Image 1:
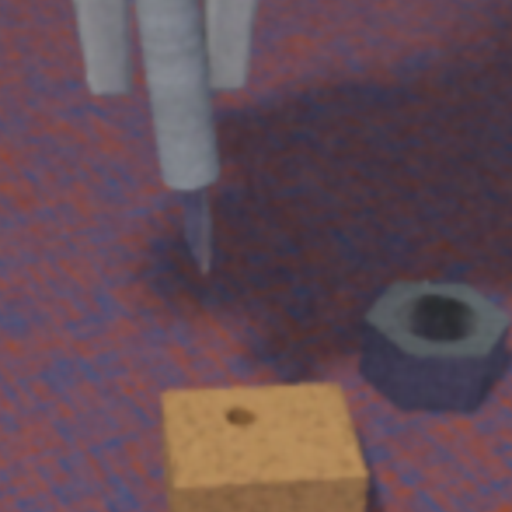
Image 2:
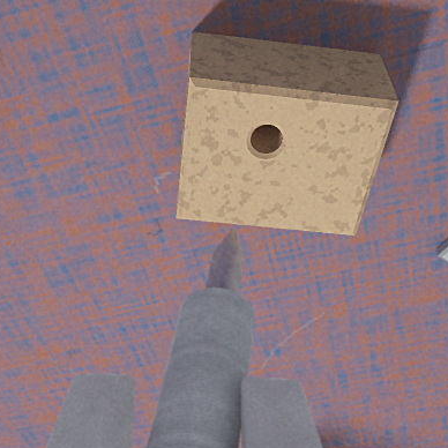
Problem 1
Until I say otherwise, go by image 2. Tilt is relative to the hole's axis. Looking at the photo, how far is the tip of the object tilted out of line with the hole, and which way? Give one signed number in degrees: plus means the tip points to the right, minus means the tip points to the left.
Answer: 7.3°
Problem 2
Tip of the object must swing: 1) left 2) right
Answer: 1
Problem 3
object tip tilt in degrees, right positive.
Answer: 7.3
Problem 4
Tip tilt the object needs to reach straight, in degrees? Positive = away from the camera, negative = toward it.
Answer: -1.8°
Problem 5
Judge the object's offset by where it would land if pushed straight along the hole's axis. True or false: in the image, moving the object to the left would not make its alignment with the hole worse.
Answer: False
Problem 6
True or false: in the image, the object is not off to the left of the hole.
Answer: False
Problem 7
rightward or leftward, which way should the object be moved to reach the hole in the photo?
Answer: rightward
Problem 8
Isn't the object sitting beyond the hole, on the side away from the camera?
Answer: No
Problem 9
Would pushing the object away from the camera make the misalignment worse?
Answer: No
